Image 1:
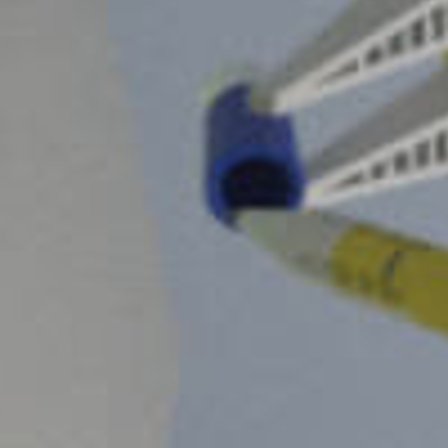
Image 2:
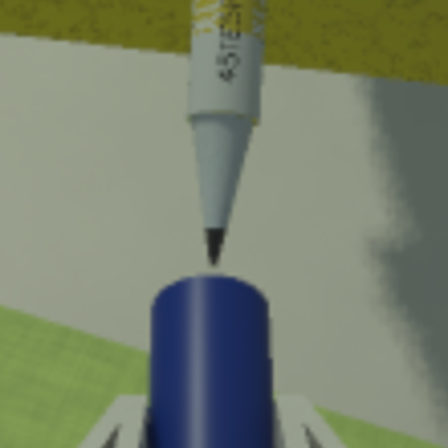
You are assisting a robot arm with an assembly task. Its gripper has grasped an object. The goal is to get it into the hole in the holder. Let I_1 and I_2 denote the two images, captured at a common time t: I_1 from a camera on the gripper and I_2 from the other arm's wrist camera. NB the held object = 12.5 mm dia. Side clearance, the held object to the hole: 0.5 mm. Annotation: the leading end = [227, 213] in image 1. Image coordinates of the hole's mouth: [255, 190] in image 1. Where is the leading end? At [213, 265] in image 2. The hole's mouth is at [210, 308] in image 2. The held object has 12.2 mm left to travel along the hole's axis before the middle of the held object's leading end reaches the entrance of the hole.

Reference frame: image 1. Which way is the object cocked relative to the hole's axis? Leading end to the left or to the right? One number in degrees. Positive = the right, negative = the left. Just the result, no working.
-31

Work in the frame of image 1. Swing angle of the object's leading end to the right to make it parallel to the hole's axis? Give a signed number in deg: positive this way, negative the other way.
31

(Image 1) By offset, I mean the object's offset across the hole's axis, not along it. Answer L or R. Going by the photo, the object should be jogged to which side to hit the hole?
R

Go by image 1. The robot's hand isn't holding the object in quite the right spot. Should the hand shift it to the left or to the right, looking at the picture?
It should shift it to the right.

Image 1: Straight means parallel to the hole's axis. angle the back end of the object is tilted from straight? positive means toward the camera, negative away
+5°

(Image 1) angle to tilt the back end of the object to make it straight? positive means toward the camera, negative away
-5°
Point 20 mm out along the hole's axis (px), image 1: [259, 229]
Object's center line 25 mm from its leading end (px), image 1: [312, 243]
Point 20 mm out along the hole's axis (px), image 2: [209, 210]
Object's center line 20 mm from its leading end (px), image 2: [220, 148]
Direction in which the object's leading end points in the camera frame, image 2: [-0.06, 0.99, -0.13]
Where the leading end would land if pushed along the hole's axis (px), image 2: [213, 326]
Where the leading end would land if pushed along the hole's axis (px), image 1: [226, 189]

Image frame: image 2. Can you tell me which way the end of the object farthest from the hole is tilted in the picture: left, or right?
Right

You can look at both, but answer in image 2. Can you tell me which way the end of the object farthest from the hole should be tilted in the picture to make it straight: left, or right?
Left
